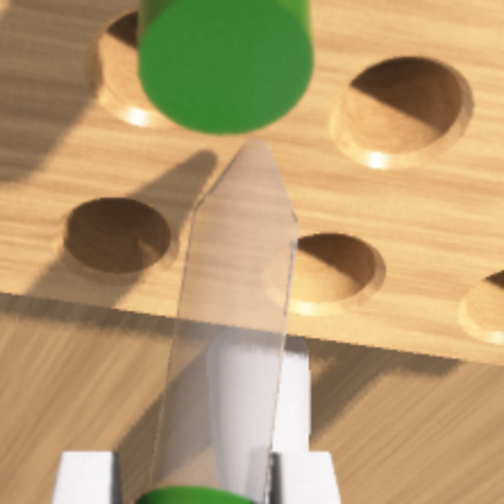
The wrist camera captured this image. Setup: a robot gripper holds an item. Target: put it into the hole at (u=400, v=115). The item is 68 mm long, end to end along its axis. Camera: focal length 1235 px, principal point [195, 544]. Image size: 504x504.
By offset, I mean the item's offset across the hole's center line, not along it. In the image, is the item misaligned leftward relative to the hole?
Yes
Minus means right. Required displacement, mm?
-19 mm
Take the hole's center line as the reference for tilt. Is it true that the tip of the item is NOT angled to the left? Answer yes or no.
yes
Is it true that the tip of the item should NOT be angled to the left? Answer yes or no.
no
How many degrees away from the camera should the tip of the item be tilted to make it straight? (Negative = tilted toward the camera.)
4.8°
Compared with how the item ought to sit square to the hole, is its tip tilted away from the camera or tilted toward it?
Toward it
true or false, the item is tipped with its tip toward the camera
true
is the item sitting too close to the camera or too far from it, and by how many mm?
too close to the camera, 4 mm
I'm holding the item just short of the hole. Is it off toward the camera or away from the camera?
It's off toward the camera.
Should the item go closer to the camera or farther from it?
Farther
